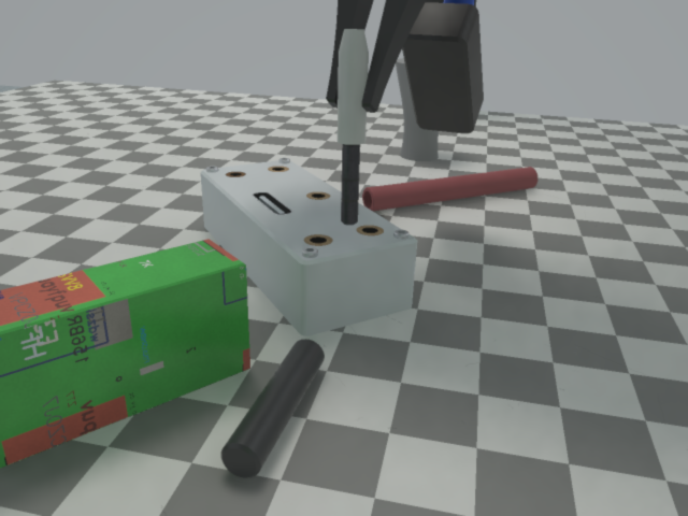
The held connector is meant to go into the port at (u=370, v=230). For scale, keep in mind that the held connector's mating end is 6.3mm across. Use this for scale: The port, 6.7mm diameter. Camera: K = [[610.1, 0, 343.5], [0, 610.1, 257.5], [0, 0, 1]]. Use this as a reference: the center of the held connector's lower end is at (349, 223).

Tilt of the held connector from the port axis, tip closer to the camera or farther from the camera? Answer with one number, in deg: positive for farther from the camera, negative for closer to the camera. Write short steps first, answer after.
If it were straight, the held connector would be seen about 68° from end-on
It's seen about 70° from end-on
Its rear end leans 70 - 68 = 2° farther from the camera, so its tip points closer to the camera
So: -2

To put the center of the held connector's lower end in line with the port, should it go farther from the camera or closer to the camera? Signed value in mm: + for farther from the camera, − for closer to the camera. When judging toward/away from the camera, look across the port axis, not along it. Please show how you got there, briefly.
Tip at (349, 223), port at (370, 230)
Gap along the axis ≈ 10.8 mm
Pushed straight in, it lands at (348, 250)
Its miss has a component of 20.9 px closer to the camera
Scale that way ≈ 1.02 px/mm
Offset = 20.9 / 1.02 = 20.5 mm
So: 20.5

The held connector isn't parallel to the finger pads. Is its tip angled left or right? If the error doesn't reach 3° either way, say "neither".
neither

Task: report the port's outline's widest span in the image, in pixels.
16

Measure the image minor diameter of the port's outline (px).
6

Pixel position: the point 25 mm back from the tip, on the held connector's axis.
(351, 155)

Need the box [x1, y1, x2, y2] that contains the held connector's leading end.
[343, 221, 355, 225]

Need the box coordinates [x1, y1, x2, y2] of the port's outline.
[361, 227, 378, 233]

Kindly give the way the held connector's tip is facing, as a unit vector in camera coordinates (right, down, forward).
[-0.02, 0.92, 0.39]
